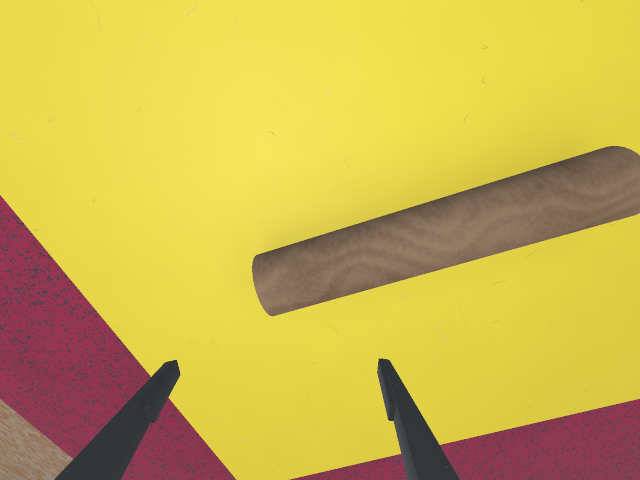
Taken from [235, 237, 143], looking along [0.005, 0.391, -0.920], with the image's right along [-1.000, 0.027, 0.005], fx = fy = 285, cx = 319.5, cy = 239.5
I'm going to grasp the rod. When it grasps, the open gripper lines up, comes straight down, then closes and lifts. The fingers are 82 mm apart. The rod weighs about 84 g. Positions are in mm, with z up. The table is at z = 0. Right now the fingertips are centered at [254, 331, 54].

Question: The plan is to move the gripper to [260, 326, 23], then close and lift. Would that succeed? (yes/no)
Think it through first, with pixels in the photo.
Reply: Open fingertips: [193, 310] and [354, 308]
Their height above the table: 23 mm
Way in: clear.
The fingers overlap it by 8 mm from their tips.
They meet a corner or a slope.
That's too steep for friction to hold.
Answer: no
